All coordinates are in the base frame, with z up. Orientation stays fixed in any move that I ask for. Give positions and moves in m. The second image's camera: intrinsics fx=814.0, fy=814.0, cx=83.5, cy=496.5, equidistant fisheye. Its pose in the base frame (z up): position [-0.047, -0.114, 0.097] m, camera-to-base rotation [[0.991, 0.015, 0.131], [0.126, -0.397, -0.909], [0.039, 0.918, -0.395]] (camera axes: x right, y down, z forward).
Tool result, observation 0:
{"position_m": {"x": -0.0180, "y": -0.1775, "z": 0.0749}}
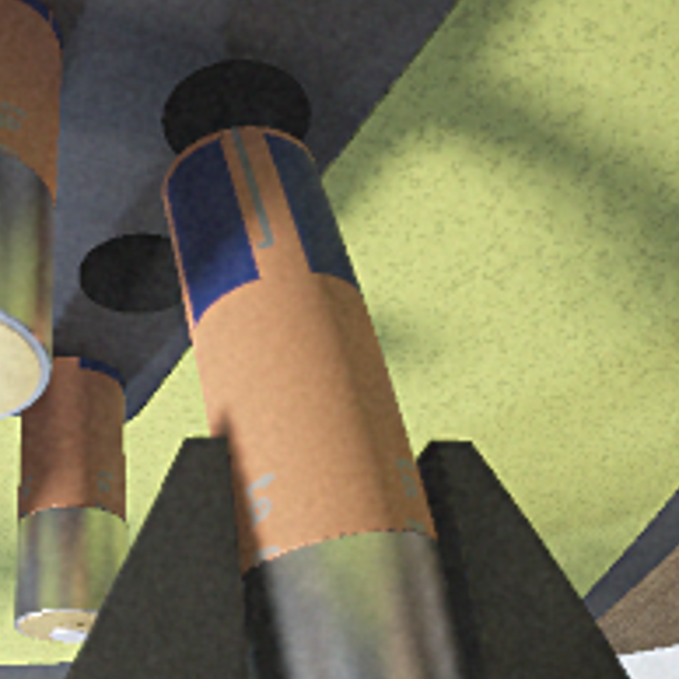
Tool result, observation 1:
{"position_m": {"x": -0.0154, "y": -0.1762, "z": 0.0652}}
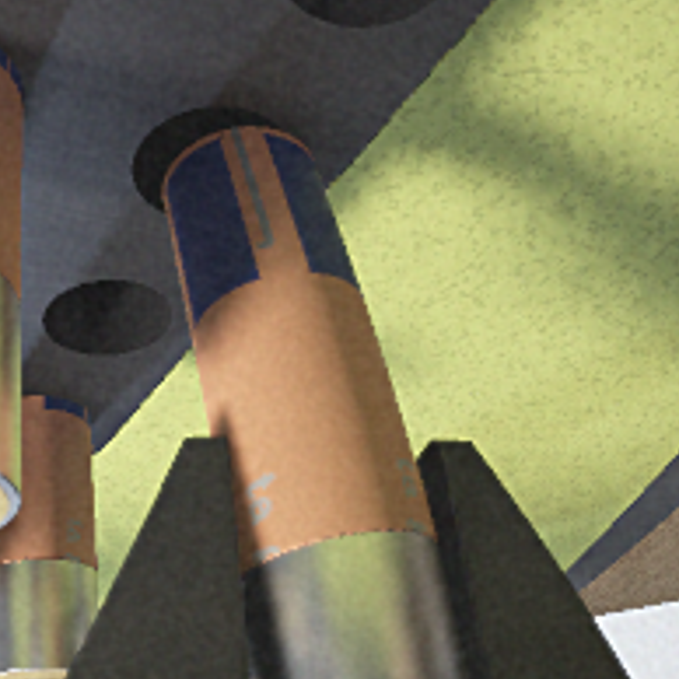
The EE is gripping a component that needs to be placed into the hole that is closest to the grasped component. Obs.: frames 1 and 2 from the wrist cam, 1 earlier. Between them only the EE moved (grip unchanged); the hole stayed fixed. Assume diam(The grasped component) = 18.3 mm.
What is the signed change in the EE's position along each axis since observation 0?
{"x": 0.0026, "y": 0.0013, "z": -0.0097}
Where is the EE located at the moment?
{"x": -0.0154, "y": -0.1762, "z": 0.0652}
